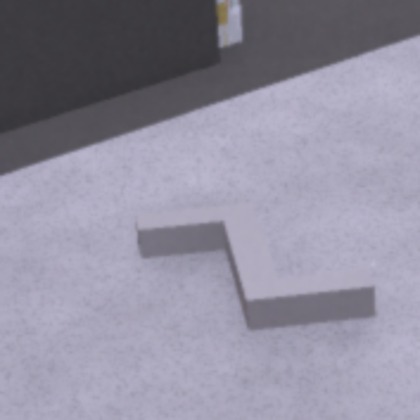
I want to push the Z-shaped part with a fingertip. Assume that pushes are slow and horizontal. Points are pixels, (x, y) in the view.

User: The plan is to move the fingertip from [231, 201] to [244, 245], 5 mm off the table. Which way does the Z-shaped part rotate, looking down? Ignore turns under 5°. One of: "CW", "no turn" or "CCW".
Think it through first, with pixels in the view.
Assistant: In the view, it goes mostly down.
The center of mass is at [250, 263]. Projected to the push's height, it's at [251, 268].
The push's line passes through the center of mass.
Pushing down, through the center of mass, slides it with almost no turn.
Answer: no turn
